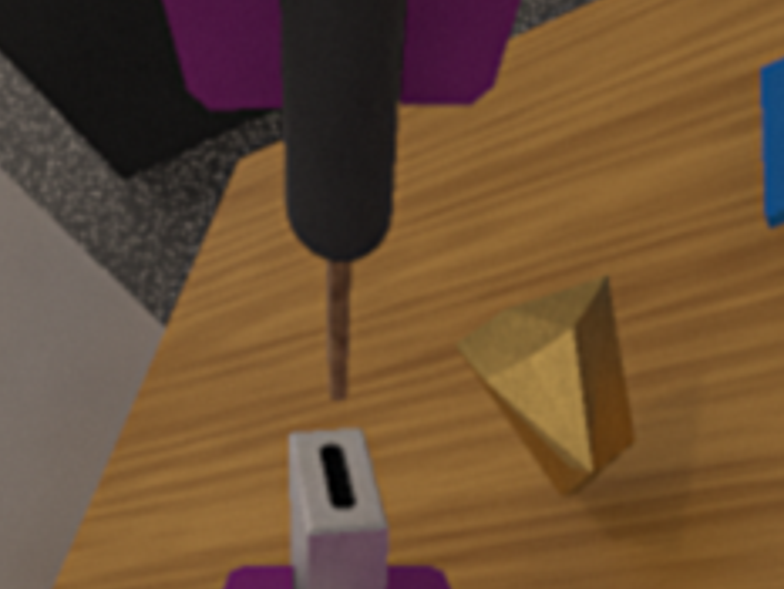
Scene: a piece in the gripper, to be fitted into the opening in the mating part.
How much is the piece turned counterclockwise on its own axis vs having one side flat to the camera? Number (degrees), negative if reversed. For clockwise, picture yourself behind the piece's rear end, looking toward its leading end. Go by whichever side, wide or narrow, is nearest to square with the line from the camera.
3

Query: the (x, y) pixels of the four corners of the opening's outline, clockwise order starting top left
(320, 446), (340, 444), (354, 507), (333, 508)

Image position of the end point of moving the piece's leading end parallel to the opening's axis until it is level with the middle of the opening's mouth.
(334, 463)

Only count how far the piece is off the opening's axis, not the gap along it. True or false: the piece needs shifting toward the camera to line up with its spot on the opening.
True

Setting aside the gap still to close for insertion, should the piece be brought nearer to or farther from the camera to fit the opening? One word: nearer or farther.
nearer

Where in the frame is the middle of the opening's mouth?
(337, 475)

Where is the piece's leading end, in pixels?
(336, 366)

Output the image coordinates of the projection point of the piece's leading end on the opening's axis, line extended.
(339, 377)

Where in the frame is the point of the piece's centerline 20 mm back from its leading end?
(339, 171)

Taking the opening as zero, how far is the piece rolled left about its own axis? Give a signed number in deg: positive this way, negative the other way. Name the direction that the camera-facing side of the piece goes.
5

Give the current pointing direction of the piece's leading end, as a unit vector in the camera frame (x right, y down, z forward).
[-0.01, 0.66, 0.75]

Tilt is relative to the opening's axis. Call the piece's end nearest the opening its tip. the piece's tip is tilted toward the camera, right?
no

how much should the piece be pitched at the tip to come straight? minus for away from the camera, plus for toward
+10°
